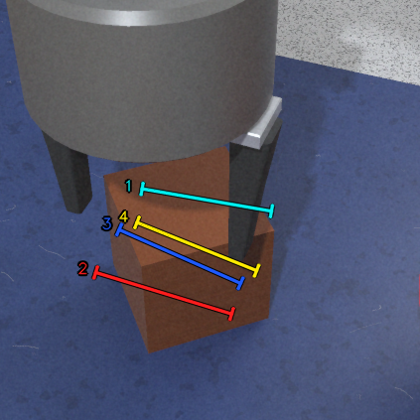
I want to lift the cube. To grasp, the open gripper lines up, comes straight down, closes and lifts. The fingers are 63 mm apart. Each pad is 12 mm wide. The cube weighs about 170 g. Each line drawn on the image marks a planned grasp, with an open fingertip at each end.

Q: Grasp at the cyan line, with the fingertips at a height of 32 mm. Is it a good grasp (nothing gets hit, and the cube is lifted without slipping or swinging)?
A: No.
